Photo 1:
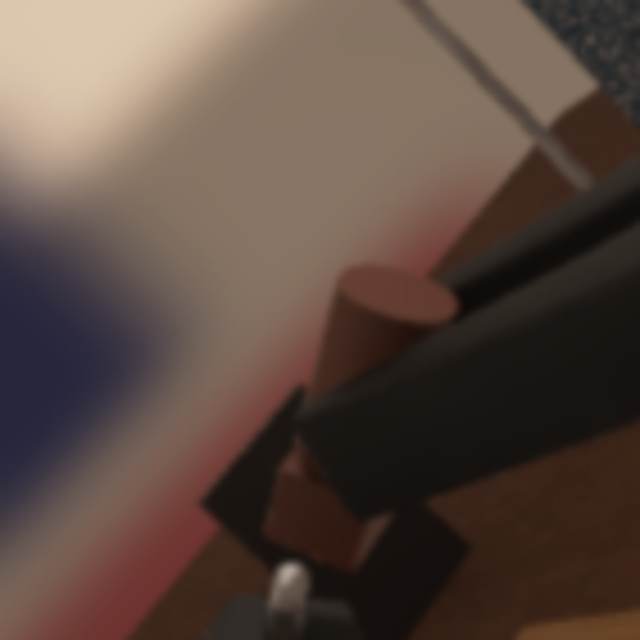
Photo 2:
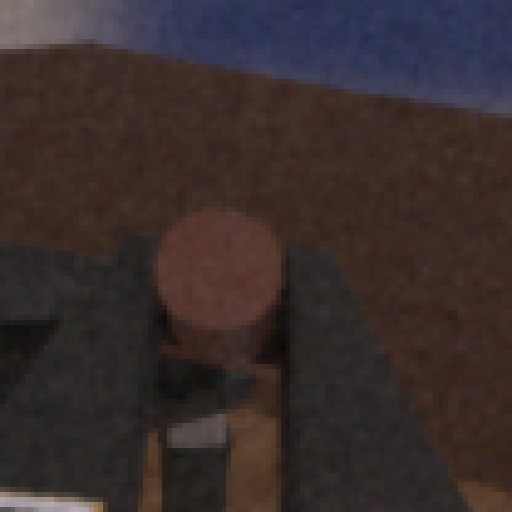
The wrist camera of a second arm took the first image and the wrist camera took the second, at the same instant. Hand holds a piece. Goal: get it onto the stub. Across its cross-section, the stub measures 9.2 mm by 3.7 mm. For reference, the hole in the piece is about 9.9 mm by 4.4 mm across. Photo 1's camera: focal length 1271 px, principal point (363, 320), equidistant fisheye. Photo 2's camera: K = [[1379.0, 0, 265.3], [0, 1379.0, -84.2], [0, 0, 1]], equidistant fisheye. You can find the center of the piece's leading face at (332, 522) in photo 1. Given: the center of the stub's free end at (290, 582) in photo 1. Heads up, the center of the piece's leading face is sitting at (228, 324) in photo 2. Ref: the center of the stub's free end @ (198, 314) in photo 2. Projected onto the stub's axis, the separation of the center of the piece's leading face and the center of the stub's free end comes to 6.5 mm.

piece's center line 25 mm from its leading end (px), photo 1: (386, 330)
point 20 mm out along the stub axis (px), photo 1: (301, 425)
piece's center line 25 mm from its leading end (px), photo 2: (220, 278)
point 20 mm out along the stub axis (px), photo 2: (200, 251)
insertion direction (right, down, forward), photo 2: [-0.05, 0.61, 0.79]
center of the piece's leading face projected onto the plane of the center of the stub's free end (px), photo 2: (226, 343)
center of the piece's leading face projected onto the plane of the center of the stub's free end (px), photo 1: (327, 570)

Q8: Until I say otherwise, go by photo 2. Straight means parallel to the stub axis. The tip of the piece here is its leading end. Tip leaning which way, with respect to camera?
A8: Away from the camera.

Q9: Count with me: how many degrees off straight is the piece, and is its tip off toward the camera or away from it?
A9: 10 degrees, away from the camera.

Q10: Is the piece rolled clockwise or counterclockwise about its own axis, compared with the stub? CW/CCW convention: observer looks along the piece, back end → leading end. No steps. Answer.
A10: clockwise

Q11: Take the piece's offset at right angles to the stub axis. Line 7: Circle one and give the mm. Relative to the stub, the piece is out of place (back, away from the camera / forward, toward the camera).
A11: Forward, toward the camera, 3.7 mm

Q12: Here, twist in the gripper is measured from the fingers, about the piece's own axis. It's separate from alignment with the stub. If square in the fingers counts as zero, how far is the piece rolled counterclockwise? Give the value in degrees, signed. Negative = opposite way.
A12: -9
